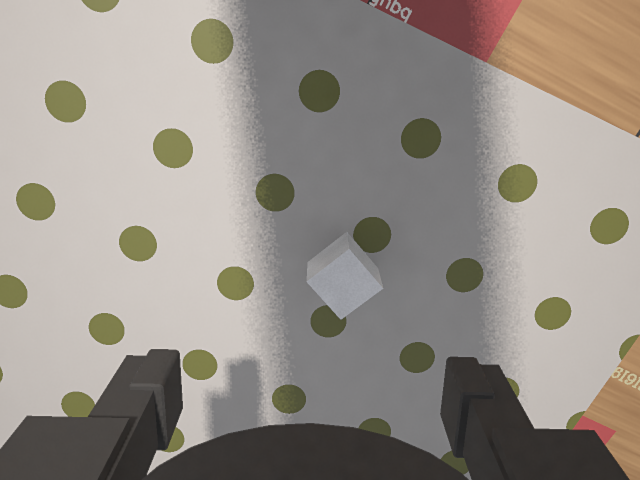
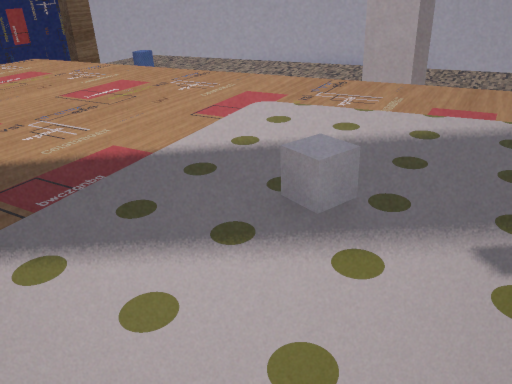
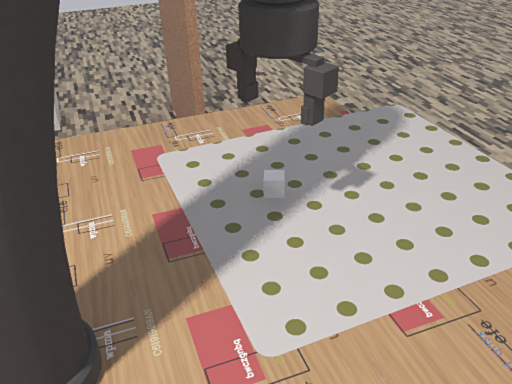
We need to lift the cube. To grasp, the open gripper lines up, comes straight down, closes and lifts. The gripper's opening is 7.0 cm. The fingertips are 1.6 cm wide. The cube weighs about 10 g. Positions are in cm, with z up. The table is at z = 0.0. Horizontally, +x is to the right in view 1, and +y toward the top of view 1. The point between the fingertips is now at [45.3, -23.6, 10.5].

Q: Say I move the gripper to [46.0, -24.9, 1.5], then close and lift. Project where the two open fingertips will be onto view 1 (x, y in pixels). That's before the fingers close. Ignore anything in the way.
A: [250, 287] and [414, 291]

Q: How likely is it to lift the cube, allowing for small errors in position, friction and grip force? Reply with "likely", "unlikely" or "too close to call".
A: likely

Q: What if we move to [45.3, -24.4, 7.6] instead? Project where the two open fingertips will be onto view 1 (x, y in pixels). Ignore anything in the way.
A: [204, 349] and [422, 355]

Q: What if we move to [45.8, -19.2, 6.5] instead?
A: [217, 183] and [442, 190]
